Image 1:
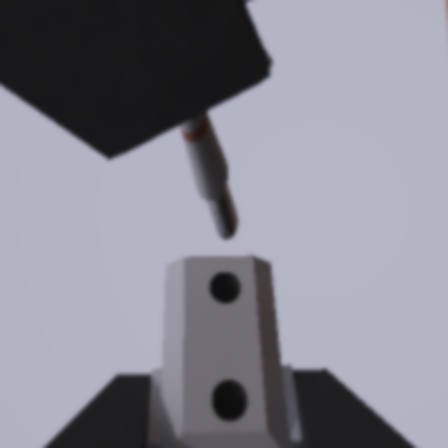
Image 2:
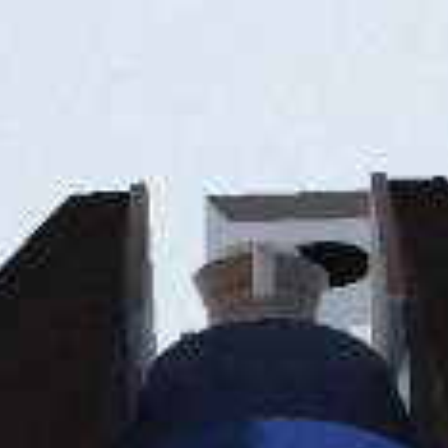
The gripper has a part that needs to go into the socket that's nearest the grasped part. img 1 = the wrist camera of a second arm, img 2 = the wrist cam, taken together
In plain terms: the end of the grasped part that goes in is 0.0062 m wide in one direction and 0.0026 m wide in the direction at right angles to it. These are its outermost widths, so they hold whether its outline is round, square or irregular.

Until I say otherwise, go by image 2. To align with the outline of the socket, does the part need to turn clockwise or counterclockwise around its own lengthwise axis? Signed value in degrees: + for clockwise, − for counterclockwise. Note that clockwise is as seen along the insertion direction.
-2
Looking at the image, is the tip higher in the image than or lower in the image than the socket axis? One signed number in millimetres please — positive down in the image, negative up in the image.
-0.3
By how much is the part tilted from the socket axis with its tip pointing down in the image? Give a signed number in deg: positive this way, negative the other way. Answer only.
-14
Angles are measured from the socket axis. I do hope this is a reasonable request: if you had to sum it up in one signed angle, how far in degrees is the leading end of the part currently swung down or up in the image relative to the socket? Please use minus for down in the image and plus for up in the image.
+14°
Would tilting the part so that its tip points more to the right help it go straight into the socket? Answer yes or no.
yes
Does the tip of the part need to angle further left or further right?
Further right
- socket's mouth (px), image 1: (225, 287)
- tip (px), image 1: (227, 223)
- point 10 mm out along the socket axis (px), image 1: (224, 204)
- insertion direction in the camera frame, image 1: [-0.02, 0.89, 0.45]
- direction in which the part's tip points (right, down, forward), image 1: [0.21, 0.77, 0.60]
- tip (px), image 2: (258, 258)
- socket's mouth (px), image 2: (325, 264)
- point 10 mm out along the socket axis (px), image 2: (305, 261)
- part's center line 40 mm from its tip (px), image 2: (270, 417)
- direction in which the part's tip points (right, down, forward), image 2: [-0.07, -0.07, 0.99]
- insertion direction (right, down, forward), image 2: [0.11, 0.17, 0.98]
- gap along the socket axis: 5.7 mm
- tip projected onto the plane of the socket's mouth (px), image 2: (271, 260)
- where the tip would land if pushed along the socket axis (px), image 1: (227, 269)
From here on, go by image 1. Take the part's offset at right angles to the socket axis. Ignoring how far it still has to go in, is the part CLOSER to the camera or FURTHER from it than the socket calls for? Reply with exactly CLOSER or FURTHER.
FURTHER
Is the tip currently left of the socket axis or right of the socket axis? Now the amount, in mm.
right, 0.3 mm
